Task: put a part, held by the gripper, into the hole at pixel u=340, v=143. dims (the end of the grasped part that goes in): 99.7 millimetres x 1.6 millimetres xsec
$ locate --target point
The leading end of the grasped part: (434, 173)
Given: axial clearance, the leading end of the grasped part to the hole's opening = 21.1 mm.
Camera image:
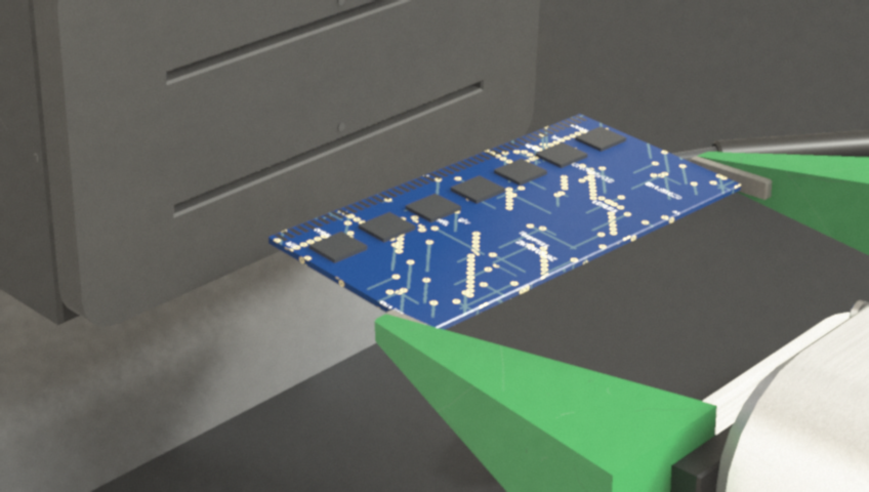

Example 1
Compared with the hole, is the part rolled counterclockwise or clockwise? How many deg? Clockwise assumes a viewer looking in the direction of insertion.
0°

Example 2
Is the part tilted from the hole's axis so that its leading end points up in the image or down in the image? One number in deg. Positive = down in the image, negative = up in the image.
-2

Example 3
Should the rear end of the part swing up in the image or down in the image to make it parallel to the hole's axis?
up

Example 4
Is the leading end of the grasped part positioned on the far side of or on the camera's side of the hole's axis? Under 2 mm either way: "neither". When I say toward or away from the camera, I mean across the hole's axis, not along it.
far side

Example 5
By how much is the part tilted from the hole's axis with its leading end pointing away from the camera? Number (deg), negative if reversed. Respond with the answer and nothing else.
+3

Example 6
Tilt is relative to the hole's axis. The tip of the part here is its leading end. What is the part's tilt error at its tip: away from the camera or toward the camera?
The tip is off by 3° away from the camera.

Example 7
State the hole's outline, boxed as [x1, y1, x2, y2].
[183, 84, 476, 211]

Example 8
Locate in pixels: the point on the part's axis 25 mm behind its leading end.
(510, 211)

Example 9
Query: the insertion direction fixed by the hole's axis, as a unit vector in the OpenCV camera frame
[-0.73, -0.34, 0.60]

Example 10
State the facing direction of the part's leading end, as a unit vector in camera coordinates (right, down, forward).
[-0.68, -0.37, 0.63]

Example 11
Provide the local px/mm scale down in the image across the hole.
4.2

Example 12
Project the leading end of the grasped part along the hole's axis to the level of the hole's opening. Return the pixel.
(371, 145)

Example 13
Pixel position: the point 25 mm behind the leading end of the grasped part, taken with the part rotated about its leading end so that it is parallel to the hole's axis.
(514, 209)
